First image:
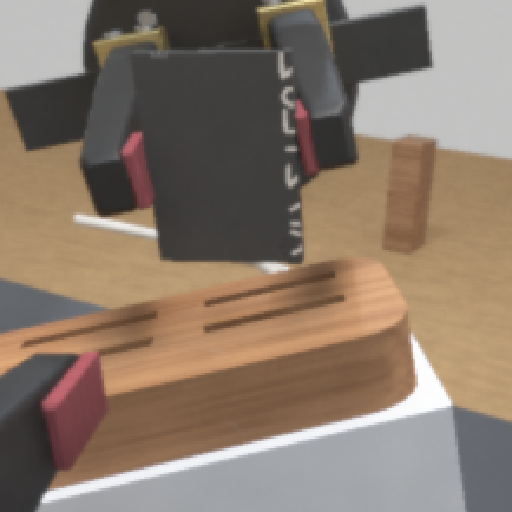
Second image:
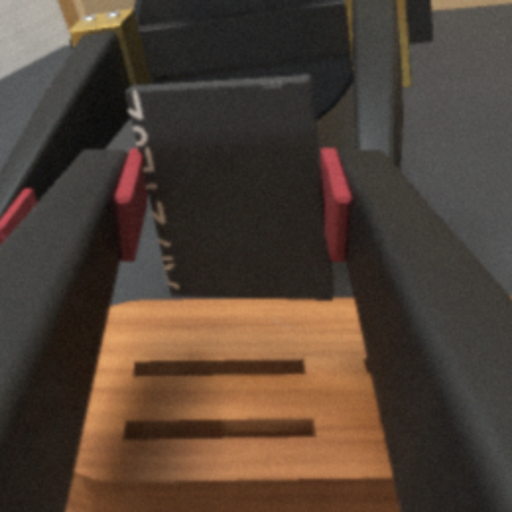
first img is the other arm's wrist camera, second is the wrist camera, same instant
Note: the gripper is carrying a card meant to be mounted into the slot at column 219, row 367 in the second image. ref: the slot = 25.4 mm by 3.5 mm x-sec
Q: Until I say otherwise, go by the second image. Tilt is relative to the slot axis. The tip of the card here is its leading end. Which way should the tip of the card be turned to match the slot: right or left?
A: Left
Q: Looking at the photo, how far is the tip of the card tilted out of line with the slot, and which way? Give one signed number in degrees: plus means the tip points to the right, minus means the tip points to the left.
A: 9°
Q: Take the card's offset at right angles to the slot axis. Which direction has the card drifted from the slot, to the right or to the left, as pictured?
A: It has drifted to the right.
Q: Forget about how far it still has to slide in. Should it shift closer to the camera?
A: Yes
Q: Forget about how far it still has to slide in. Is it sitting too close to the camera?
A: No
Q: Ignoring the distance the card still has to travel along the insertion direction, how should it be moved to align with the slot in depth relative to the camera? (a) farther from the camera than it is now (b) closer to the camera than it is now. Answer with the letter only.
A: b
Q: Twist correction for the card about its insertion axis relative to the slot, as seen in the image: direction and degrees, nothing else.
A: counterclockwise 17°
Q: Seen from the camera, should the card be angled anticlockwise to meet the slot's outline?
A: Yes
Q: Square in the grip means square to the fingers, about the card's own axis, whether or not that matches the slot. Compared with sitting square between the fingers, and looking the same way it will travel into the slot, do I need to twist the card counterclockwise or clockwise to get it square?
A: counterclockwise
